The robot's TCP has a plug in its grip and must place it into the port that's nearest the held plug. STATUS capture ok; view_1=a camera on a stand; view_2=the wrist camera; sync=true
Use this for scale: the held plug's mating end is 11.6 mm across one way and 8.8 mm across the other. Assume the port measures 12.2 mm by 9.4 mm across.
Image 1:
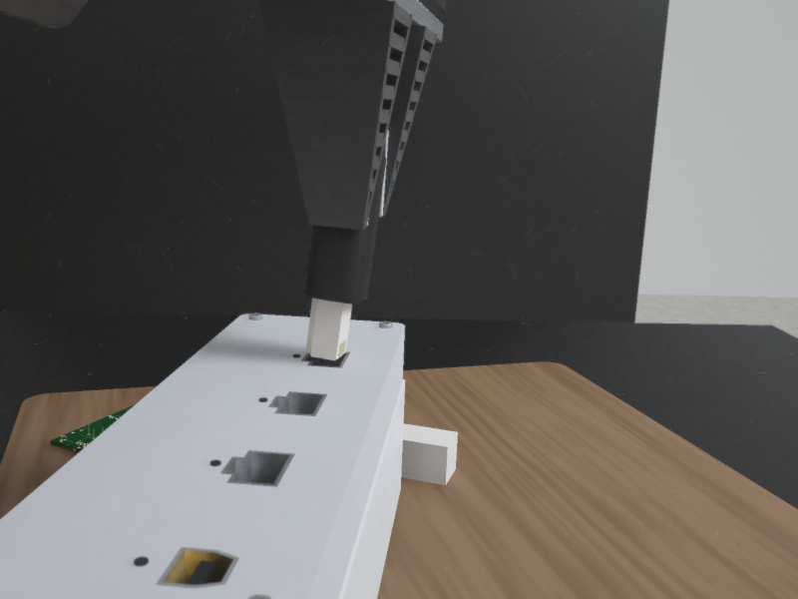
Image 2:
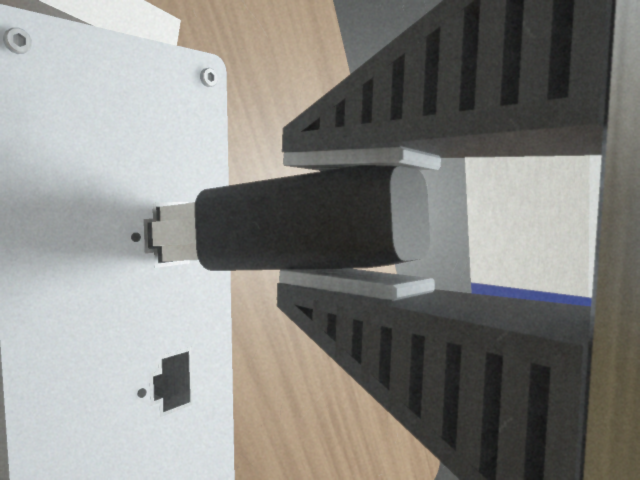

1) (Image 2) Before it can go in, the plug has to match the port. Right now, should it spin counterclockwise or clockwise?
counterclockwise

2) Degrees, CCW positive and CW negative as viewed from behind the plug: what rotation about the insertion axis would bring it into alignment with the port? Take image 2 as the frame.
3.6°

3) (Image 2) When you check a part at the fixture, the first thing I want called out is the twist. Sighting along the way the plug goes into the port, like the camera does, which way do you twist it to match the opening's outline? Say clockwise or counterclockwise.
counterclockwise

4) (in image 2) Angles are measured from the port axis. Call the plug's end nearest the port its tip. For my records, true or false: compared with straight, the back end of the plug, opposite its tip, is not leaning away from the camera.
False

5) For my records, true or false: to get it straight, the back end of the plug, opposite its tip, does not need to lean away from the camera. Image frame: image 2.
True

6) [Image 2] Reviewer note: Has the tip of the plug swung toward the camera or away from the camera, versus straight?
The tip has swung 4.2° toward the camera.

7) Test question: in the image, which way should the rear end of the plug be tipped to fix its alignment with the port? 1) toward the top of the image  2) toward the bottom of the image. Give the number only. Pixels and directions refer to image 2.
2

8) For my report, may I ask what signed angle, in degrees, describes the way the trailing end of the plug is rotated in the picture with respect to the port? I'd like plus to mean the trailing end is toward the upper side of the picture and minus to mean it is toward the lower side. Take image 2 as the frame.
+7.0°
